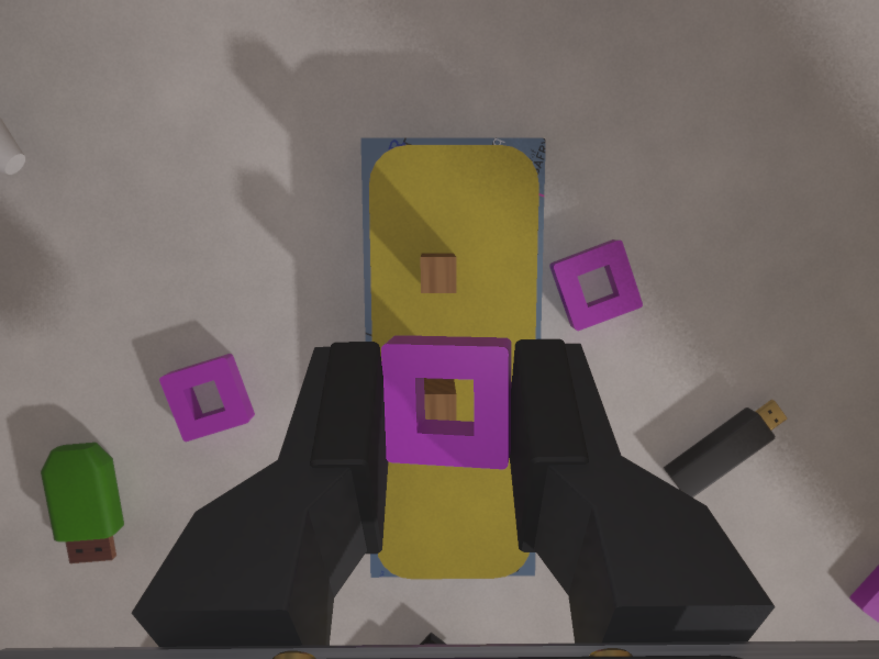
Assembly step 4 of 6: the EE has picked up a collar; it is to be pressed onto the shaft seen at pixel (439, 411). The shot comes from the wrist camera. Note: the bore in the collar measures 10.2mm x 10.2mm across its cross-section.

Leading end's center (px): (451, 394)
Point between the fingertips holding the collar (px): (448, 391)
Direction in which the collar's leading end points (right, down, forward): [0.19, -0.21, 0.96]
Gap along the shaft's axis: 47 mm
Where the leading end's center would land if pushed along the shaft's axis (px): (445, 345)
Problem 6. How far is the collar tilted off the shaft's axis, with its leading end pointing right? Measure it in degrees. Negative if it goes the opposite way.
12
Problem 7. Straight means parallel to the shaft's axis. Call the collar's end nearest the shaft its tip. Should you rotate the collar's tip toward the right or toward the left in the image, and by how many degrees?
Toward the left, 12°
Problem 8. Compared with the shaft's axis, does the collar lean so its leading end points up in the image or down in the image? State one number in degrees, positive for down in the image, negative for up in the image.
-3
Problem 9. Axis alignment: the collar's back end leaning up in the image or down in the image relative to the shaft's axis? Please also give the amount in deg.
3 deg down
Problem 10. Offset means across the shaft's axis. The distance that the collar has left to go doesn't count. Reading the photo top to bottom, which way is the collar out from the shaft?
Toward the top
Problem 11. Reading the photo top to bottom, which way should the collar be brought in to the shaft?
Toward the bottom
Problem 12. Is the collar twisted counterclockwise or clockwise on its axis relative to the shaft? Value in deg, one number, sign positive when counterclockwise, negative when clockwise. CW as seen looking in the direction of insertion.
1
